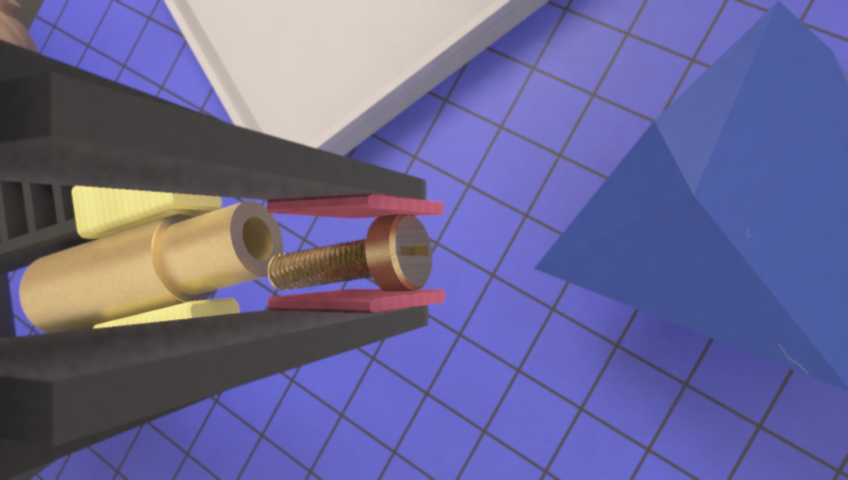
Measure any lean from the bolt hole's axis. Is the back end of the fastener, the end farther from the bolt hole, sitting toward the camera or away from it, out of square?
Toward the camera
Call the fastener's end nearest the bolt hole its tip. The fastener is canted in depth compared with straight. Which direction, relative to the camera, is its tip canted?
Away from the camera
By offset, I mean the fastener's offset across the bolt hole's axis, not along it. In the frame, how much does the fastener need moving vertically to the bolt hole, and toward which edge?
6.2 mm, toward the top edge
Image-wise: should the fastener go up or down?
Up
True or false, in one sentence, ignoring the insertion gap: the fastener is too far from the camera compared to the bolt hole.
False, it is not too far from the camera.
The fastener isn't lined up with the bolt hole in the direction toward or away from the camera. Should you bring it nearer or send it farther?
Farther
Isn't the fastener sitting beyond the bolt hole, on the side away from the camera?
No
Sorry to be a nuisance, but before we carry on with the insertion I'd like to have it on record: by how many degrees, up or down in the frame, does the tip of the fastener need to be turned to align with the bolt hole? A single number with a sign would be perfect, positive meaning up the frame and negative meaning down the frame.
-4°
